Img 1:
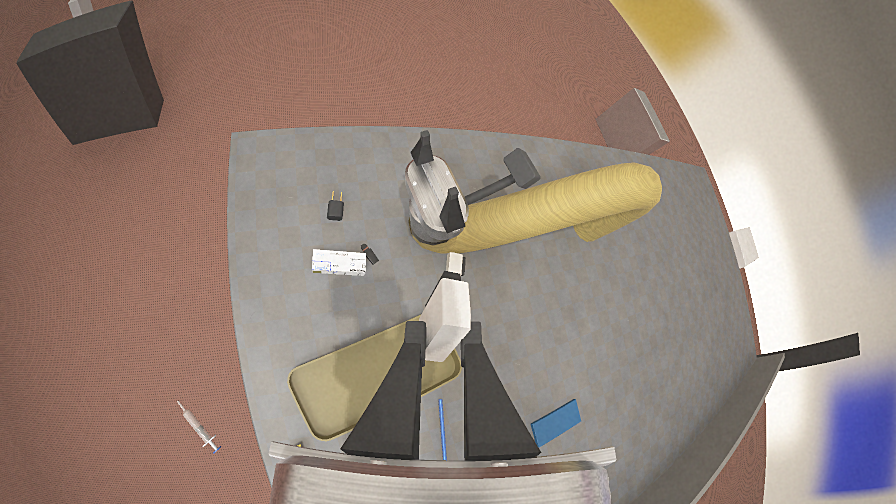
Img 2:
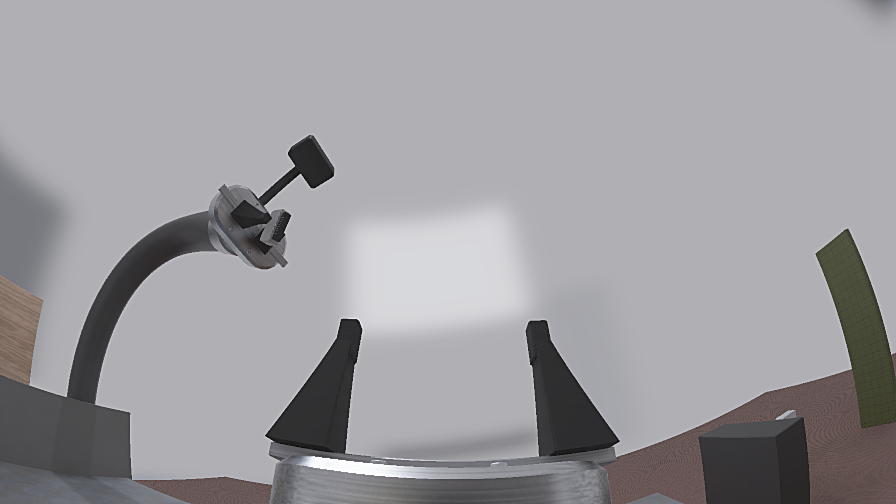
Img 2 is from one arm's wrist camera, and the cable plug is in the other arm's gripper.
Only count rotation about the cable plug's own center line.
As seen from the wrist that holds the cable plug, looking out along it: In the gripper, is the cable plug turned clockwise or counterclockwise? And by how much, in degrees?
clockwise, 20.0°

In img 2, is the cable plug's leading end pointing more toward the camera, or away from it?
toward
